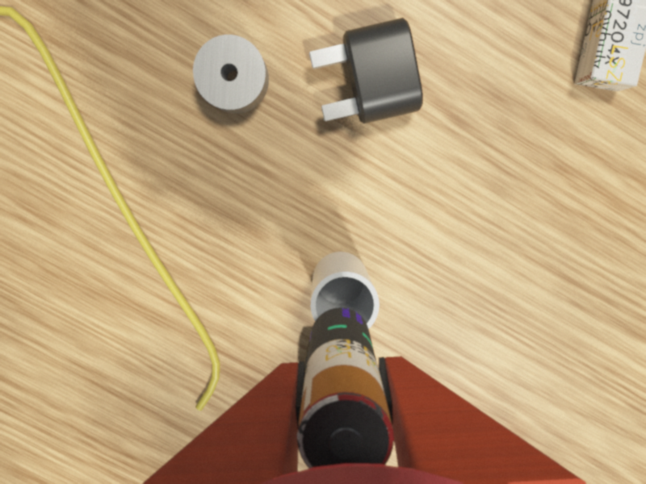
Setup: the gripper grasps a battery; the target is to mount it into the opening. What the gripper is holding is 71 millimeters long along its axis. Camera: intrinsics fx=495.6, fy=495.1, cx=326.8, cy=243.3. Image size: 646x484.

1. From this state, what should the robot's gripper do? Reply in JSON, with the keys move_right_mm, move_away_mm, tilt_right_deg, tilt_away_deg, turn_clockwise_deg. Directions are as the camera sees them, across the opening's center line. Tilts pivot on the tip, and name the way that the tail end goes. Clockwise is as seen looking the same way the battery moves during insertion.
{"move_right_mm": 3.2, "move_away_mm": -8.4, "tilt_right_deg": 1, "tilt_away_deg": 0, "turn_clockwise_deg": 0}
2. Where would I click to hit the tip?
(340, 335)
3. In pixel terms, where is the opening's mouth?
(344, 305)
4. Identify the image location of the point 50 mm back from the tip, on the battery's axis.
(343, 399)
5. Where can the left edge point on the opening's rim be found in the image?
(315, 309)
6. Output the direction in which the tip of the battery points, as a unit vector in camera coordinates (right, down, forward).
[0.01, -0.14, 0.99]
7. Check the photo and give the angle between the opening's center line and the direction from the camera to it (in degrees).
15 degrees
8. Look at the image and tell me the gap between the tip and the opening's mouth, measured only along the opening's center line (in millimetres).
9 mm
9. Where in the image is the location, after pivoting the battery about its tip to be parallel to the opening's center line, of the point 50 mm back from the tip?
(347, 399)
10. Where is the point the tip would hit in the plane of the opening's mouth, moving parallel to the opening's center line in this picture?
(339, 328)
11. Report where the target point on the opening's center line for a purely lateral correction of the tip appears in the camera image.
(345, 311)
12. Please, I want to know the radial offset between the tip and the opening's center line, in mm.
9 mm
